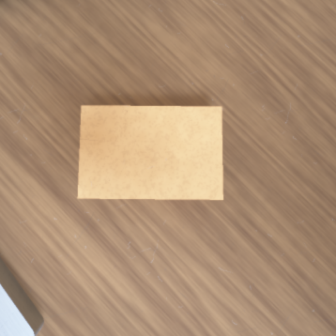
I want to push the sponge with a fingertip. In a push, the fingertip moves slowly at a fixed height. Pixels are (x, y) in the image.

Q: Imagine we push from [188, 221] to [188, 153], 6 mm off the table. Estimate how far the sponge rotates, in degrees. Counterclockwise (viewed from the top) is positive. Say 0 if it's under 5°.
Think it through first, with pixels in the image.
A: In the image, it goes mostly up.
The center of mass is at [151, 152].
The push's line passes right of the center of mass.
Pushing up, right of the center of mass, turns it counterclockwise.
Answer: 29
